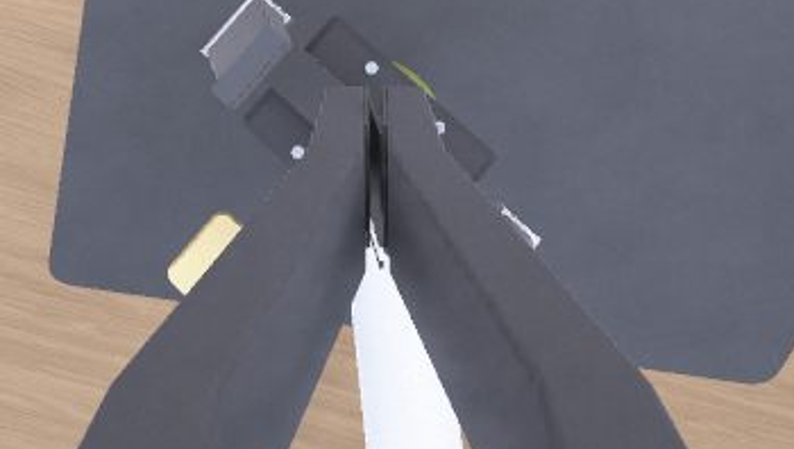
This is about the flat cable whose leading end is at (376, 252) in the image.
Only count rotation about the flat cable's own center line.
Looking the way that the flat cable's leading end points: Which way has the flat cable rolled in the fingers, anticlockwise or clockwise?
anticlockwise

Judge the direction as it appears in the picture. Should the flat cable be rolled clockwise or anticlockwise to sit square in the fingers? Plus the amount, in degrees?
15 degrees clockwise

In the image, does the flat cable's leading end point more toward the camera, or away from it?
away

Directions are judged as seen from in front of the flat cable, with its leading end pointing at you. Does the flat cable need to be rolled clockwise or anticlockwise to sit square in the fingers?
anticlockwise

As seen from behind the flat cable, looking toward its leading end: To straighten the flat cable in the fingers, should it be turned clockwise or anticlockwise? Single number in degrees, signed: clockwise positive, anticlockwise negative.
15
